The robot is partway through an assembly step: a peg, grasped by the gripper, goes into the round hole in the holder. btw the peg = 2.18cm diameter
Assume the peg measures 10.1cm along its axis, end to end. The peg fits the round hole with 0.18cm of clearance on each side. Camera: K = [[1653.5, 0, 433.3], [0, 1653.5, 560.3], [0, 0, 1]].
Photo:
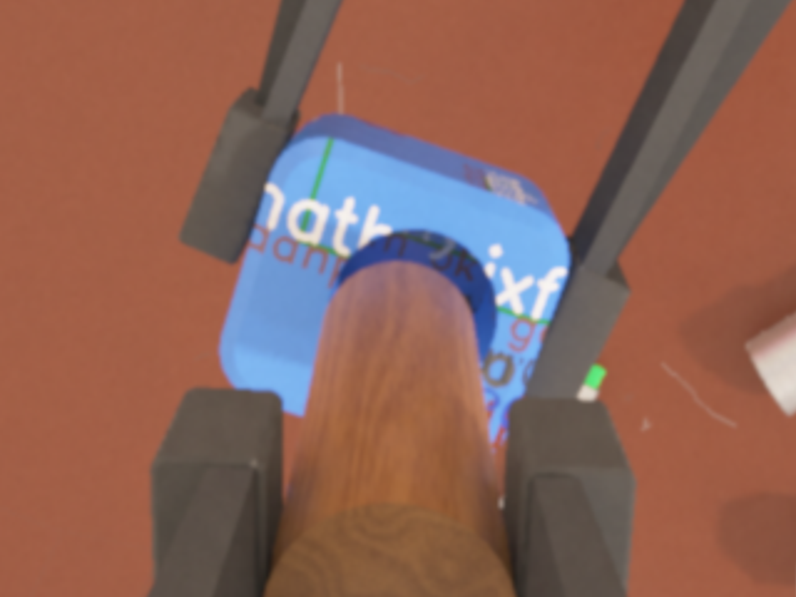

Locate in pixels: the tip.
[397, 337]
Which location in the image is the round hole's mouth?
[413, 314]
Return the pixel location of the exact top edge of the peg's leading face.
[397, 261]
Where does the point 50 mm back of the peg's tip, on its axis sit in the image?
[394, 443]
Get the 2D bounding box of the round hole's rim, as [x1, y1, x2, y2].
[328, 228, 498, 396]
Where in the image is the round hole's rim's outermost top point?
[412, 228]
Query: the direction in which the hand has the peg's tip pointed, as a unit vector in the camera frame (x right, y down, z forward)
[-0.01, -0.37, 0.93]
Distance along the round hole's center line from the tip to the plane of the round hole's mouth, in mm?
Hard to tell from nearly end-on: roughly 0 to 26 mm. A side view would settle it.
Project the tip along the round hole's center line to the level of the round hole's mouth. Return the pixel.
[399, 319]
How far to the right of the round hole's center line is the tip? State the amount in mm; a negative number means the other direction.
-2
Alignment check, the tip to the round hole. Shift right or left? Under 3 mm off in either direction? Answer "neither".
neither
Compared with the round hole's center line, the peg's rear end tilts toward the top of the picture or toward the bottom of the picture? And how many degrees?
down, 1°
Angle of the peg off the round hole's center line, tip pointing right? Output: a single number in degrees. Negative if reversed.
-1
